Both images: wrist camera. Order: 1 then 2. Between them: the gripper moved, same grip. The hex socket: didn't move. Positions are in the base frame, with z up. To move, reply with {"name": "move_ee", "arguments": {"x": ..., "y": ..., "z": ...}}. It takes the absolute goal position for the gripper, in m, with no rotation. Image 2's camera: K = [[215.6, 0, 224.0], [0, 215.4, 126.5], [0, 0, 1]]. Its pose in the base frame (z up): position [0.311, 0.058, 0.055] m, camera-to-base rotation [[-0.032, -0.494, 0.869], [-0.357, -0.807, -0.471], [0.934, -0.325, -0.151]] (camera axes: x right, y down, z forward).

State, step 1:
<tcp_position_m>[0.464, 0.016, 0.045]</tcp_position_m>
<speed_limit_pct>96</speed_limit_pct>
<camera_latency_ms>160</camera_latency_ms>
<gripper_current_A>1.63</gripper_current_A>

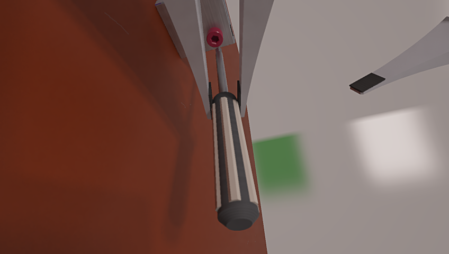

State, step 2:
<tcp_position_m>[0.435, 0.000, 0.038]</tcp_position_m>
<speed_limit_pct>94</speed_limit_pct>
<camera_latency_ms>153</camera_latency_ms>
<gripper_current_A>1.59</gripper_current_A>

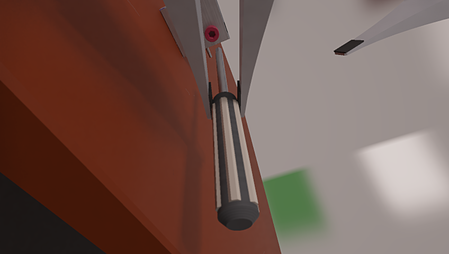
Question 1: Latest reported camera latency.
153 ms
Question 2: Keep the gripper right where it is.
{"name": "move_ee", "arguments": {"x": 0.435, "y": 0.000, "z": 0.038}}
